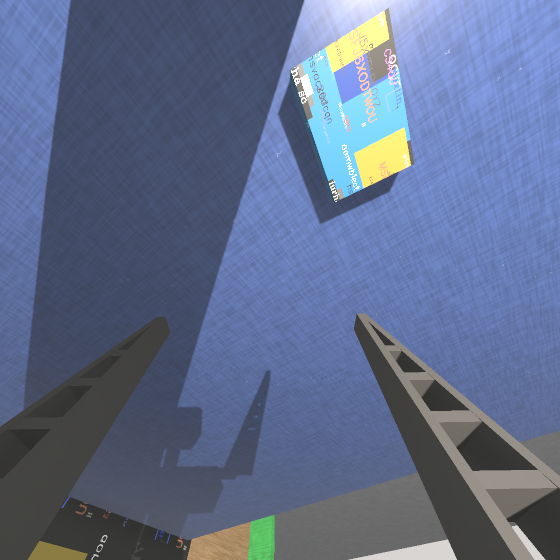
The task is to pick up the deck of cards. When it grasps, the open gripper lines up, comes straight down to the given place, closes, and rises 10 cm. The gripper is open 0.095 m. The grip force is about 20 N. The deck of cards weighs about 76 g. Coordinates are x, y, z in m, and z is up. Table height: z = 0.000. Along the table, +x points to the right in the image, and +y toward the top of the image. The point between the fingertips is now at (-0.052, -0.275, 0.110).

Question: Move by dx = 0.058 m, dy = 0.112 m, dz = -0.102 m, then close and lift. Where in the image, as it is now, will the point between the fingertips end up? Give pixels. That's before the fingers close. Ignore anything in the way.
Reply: (347, 106)

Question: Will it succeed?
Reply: Yes

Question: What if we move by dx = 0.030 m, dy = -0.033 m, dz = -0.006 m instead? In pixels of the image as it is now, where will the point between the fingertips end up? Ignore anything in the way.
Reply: (313, 360)

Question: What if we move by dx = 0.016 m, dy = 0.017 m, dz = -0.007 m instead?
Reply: (293, 287)

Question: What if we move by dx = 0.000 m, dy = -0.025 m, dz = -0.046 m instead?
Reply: (267, 311)

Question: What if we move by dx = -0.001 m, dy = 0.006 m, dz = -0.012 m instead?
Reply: (260, 299)
